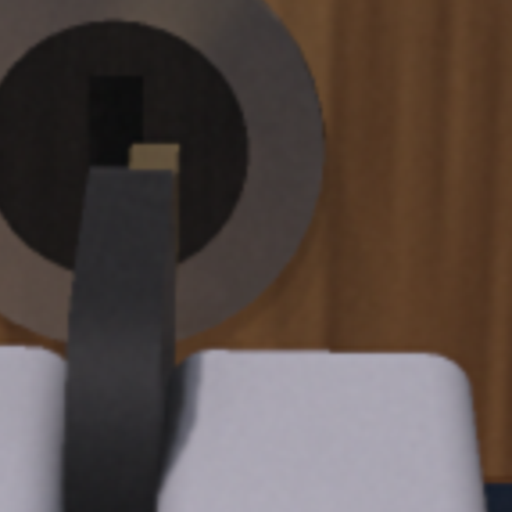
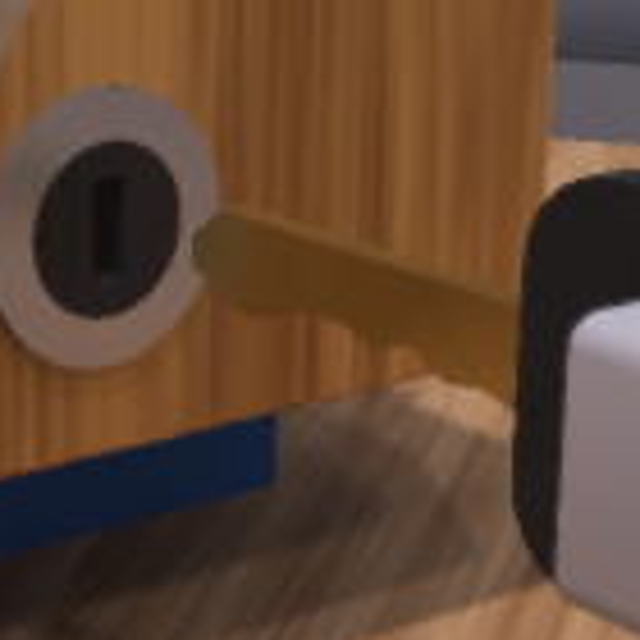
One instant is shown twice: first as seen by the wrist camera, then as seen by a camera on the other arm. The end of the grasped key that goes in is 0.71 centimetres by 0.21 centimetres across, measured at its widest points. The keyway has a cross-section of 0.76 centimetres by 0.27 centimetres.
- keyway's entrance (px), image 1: (115, 151)
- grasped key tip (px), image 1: (156, 198)
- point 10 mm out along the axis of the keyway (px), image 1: (106, 214)
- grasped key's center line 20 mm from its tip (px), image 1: (143, 343)
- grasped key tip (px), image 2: (204, 247)
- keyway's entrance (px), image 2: (108, 230)
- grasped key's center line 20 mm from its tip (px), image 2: (408, 319)
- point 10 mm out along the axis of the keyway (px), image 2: (196, 261)
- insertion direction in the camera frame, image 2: [-0.54, -0.20, 0.82]
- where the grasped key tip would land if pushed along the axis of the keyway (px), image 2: (133, 223)
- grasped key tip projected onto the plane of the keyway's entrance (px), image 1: (161, 148)

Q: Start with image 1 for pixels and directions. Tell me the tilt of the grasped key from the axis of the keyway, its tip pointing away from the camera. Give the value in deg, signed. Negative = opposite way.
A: 0
